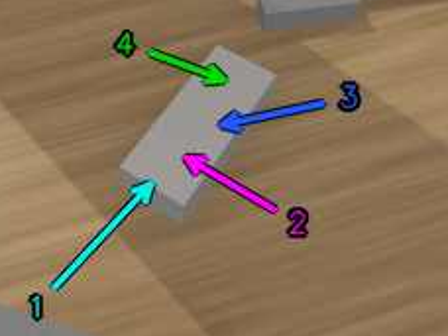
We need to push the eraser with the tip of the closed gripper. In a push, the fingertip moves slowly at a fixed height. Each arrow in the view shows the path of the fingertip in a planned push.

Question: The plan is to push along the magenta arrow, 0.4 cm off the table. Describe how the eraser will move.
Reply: It slides, and turns clockwise by about 30° (seen from above).
